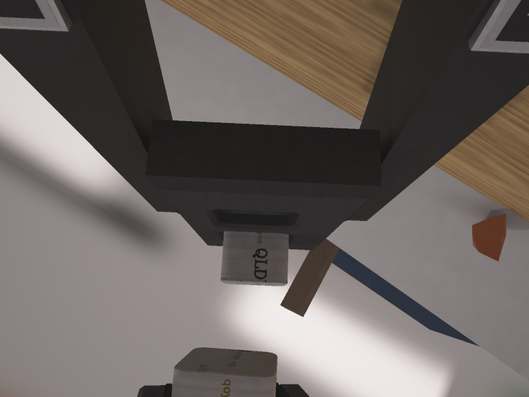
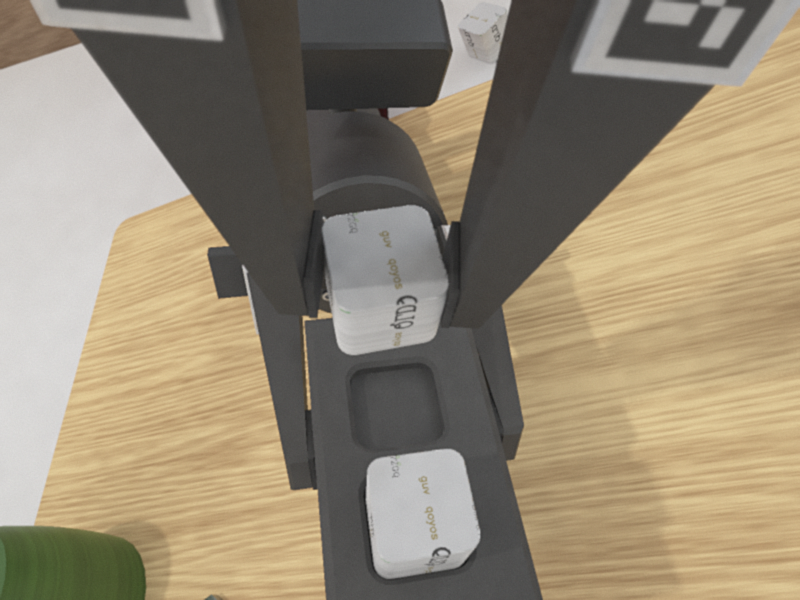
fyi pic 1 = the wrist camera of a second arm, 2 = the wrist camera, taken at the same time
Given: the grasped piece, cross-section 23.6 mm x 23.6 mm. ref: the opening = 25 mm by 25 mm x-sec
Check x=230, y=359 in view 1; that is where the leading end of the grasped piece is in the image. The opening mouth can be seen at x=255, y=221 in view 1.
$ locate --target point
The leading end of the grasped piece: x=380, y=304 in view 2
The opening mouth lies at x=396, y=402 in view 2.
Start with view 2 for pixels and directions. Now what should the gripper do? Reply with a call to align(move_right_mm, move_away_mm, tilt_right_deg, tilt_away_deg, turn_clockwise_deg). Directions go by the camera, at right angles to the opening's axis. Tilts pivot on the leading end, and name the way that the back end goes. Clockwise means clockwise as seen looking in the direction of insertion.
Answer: align(6.5, -7.7, -1, 6, 4)
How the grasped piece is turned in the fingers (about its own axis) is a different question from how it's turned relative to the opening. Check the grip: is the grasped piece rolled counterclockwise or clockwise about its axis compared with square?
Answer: counterclockwise
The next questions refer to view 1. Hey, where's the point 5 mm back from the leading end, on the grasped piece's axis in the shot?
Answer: x=228, y=380
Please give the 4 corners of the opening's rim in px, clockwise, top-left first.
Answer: x=209, y=209, x=302, y=213, x=293, y=230, x=218, y=227
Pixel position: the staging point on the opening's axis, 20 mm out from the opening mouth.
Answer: x=252, y=289
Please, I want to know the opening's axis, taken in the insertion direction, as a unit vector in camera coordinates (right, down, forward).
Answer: [0.04, -0.96, 0.26]
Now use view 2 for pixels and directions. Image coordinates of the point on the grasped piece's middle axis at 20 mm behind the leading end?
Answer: x=383, y=259
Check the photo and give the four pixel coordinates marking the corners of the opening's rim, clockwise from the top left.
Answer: x=348, y=368, x=431, y=358, x=448, y=438, x=358, y=449
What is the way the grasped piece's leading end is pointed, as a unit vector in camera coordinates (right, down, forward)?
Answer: [-0.06, 0.48, 0.88]
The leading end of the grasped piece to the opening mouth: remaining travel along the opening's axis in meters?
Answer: 0.0376 m
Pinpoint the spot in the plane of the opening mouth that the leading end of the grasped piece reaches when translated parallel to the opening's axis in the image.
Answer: x=376, y=375
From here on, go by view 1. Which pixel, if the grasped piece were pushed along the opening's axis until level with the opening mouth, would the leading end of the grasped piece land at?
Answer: x=239, y=213
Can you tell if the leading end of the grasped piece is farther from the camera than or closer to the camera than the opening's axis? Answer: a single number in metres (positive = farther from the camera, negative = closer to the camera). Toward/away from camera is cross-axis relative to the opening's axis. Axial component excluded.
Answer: -0.0088
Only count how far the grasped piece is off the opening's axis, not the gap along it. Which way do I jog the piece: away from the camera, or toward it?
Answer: away
